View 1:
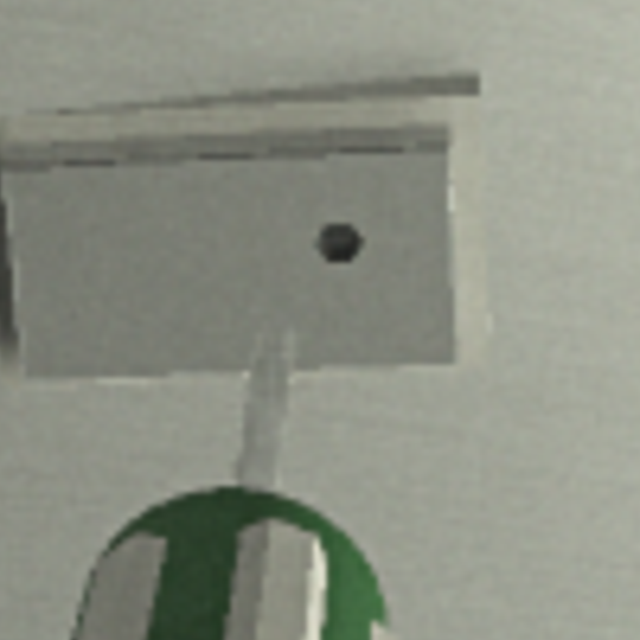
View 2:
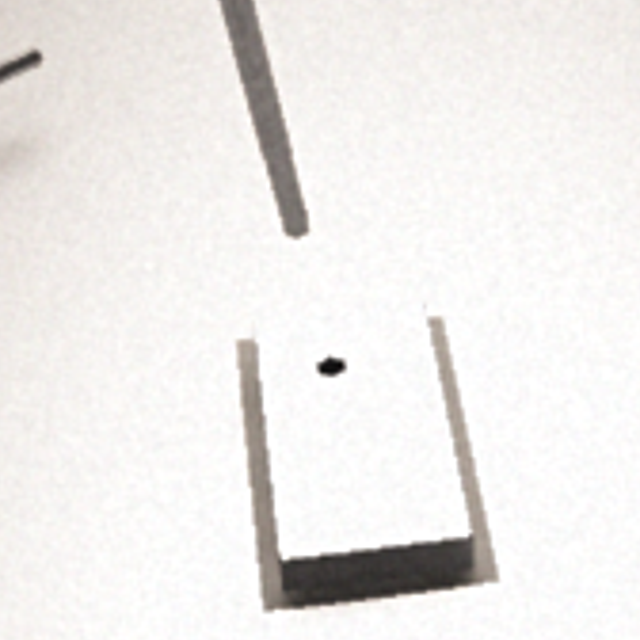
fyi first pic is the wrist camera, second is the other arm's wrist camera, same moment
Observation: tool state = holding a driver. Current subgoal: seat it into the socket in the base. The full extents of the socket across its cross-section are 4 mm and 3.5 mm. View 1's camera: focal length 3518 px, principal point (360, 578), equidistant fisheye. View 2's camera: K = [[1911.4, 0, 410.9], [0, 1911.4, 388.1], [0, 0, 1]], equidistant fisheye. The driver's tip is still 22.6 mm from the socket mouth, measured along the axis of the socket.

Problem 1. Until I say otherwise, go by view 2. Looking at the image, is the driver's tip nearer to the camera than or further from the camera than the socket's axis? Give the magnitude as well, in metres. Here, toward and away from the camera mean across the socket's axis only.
nearer, 0.0042 m
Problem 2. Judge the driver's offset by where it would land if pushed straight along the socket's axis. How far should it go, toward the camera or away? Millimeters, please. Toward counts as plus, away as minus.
-4.2 mm
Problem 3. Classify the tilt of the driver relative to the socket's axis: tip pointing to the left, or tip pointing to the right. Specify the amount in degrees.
right, 7 degrees
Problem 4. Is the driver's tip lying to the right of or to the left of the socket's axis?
left
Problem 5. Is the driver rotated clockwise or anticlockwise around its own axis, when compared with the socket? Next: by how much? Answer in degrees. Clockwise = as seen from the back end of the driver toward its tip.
Hard to tell from this view: probably between 13 degrees clockwise and 26 degrees anticlockwise. I'd look again from closer, or from another side.
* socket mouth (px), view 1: (338, 243)
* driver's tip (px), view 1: (277, 335)
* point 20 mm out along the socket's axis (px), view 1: (335, 345)
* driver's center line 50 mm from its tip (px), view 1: (241, 577)
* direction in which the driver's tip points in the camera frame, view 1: [0.02, -0.36, 0.93]
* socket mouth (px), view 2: (331, 366)
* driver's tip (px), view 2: (298, 231)
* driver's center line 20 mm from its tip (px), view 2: (254, 69)
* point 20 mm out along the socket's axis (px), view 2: (317, 223)
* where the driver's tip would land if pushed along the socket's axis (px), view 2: (315, 395)
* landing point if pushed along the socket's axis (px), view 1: (286, 220)
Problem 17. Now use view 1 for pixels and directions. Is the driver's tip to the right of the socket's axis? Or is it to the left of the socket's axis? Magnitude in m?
left, 0.0043 m
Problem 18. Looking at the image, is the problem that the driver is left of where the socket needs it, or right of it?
It's left of it.
